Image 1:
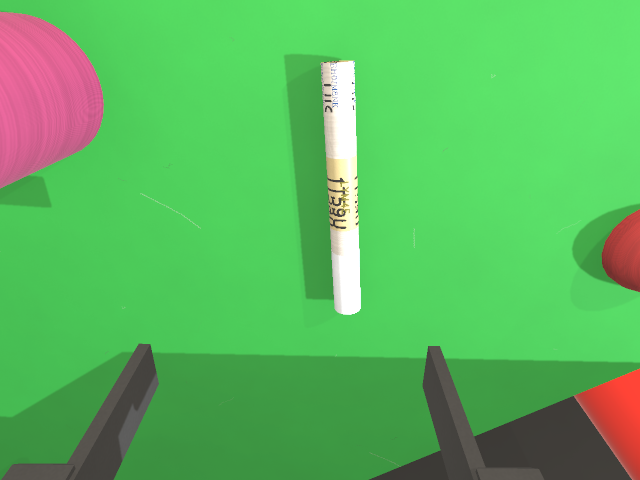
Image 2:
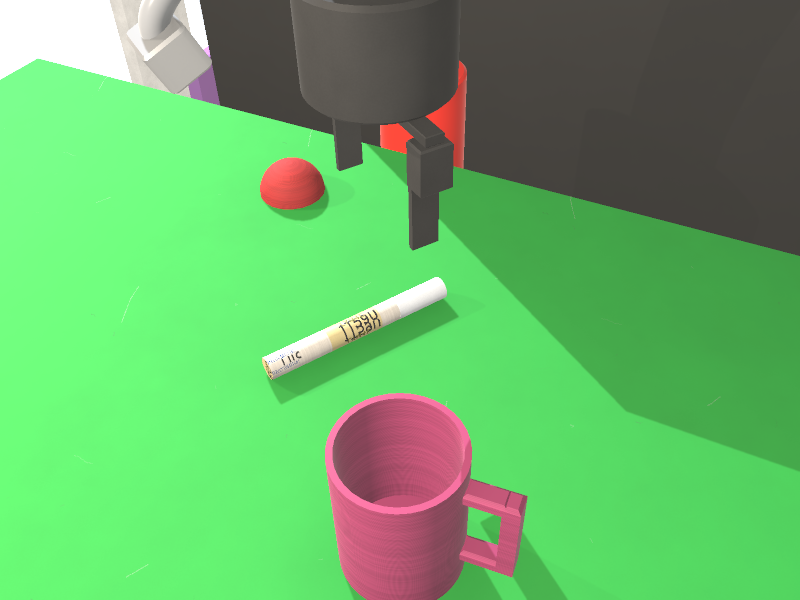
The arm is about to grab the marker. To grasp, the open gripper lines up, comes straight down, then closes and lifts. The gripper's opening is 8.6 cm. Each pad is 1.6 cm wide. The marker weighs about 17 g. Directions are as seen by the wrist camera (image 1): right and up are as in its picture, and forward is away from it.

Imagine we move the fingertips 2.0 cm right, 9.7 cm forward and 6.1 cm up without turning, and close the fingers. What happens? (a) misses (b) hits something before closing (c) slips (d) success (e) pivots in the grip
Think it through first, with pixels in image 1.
Open fingertips: [260, 199] and [417, 200]
Their height above the table: 0.6 cm
Way in: clear.
The fingers overlap it by 1.0 cm from their tips.
Width at the pads: 1.6 cm
Once gripped, the pads press on it head-on.
Weight: about 17 g
Center of mass: [343, 201], 0.0 cm horizontally from the middle of where it's gripped
The pads can hold that.
Answer: d
